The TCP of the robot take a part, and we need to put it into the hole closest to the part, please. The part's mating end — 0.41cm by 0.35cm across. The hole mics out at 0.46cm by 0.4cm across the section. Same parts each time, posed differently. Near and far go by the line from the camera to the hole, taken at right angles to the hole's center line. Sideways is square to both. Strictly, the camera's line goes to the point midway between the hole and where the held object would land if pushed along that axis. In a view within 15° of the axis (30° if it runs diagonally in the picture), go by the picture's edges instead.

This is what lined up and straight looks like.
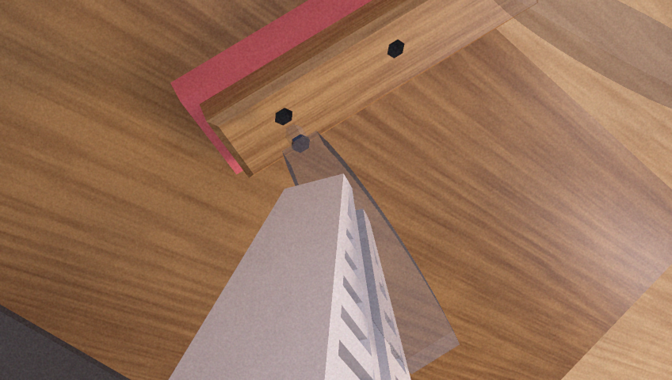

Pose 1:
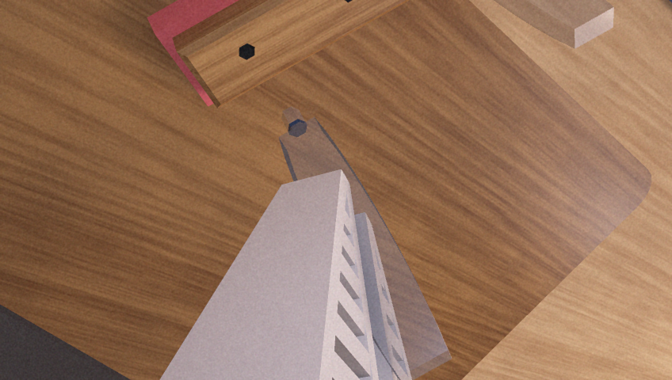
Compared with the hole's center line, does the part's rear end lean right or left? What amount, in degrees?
0 degrees
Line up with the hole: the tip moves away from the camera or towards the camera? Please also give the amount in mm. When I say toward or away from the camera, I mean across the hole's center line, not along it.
away, 1.4 mm
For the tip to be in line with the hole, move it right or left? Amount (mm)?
left, 2.2 mm
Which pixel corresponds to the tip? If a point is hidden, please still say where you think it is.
(289, 113)
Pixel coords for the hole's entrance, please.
(246, 51)
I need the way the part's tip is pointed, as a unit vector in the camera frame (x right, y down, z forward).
[-0.38, -0.71, 0.59]

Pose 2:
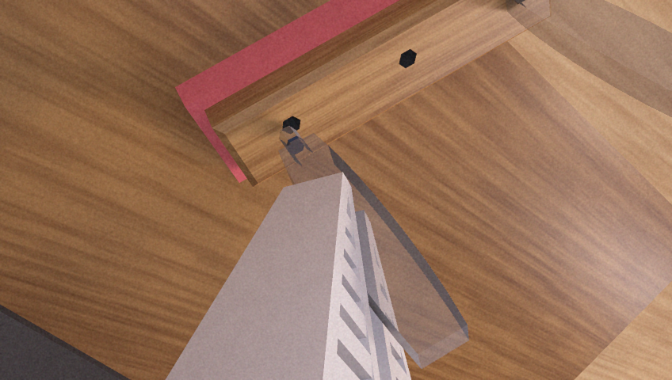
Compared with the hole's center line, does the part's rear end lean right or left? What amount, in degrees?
right, 3 degrees
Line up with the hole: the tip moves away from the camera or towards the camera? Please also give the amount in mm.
0.0 mm
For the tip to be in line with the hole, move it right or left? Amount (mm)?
right, 1.8 mm
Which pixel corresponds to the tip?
(287, 133)
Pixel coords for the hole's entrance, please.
(291, 125)
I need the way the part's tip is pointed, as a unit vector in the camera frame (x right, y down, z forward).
[-0.44, -0.58, 0.69]

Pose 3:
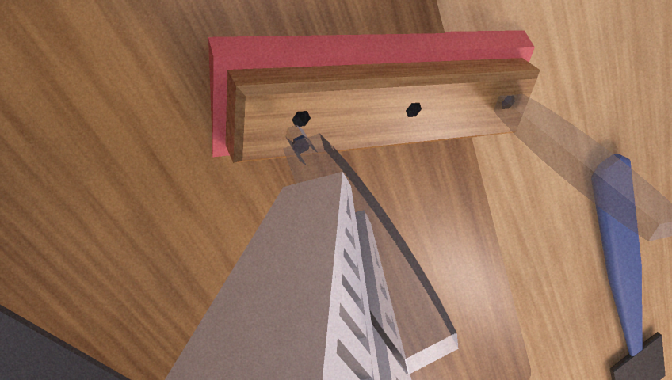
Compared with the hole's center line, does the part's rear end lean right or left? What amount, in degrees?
0 degrees
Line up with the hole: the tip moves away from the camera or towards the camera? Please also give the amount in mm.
away, 1.8 mm
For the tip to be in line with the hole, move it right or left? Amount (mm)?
right, 3.0 mm
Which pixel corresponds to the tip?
(293, 132)
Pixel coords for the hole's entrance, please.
(301, 118)
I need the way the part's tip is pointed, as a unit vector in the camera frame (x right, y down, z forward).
[-0.38, -0.60, 0.70]

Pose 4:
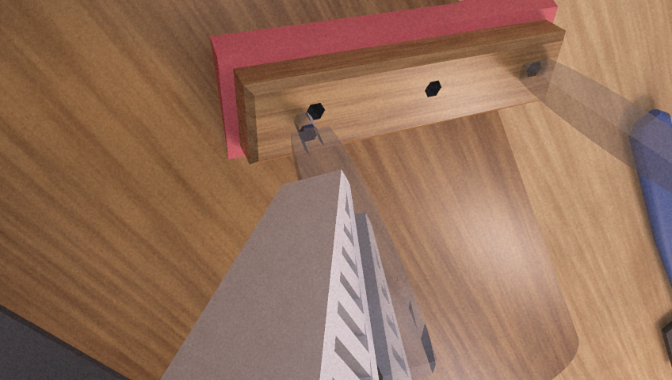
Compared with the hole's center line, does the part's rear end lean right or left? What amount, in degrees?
left, 9 degrees
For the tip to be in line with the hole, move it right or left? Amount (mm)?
right, 3.0 mm
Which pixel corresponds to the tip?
(302, 118)
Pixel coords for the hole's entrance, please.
(315, 111)
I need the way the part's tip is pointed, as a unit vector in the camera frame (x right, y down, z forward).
[-0.30, -0.71, 0.64]

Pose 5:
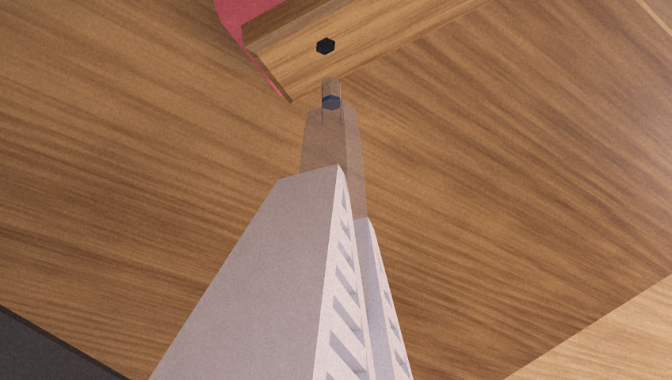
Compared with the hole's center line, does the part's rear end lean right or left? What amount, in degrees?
left, 14 degrees
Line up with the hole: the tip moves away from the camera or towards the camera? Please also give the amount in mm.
away, 0.6 mm
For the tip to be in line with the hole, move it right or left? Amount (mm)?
right, 1.1 mm
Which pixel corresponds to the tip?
(331, 82)
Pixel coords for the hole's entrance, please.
(325, 46)
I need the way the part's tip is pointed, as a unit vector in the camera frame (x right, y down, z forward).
[-0.01, -0.91, 0.42]

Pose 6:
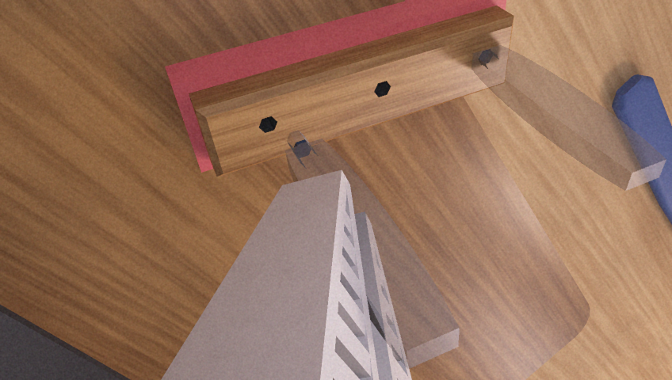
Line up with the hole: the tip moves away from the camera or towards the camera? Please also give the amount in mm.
away, 0.9 mm
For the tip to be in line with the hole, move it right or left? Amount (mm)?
left, 3.6 mm
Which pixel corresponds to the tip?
(295, 137)
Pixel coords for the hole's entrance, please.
(268, 124)
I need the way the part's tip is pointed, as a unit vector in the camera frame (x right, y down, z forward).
[-0.38, -0.57, 0.73]

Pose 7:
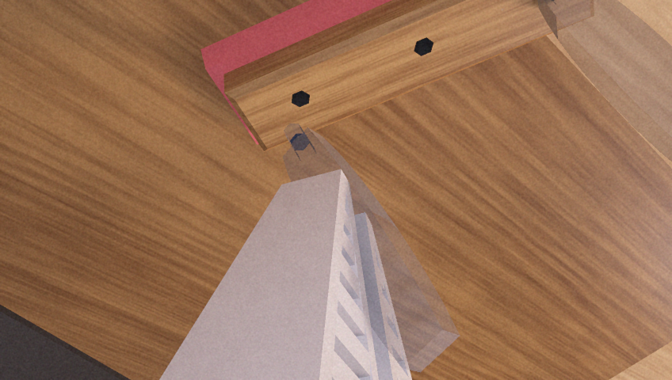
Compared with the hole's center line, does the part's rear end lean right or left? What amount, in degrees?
right, 14 degrees
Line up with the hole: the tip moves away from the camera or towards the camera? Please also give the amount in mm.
towards, 0.8 mm
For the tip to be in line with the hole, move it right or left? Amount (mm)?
right, 3.0 mm
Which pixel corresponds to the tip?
(292, 130)
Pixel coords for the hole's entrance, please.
(300, 98)
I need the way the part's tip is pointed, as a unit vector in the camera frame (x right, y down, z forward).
[-0.38, -0.60, 0.70]
